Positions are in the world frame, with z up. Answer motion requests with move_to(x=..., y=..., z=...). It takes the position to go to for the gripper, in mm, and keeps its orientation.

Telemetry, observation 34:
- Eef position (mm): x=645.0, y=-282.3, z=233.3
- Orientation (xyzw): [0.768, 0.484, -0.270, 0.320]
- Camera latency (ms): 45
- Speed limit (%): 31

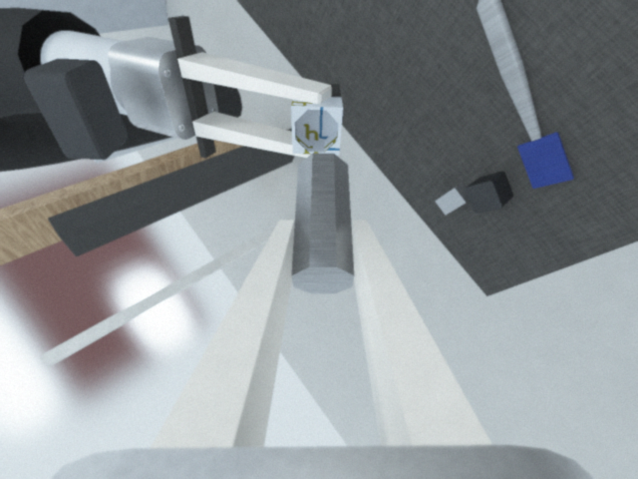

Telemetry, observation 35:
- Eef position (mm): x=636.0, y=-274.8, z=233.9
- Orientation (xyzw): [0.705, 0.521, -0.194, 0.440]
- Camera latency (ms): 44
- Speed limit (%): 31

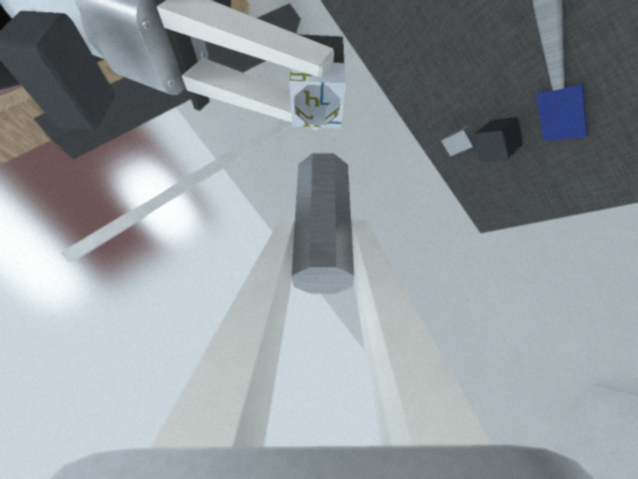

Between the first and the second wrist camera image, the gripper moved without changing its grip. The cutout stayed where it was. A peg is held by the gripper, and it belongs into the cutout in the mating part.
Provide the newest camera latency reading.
44 ms
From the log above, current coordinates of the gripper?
x=636.0, y=-274.8, z=233.9
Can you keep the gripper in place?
move_to(x=636.0, y=-274.8, z=233.9)
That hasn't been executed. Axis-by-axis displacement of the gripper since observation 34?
x=-9.0, y=7.5, z=0.6
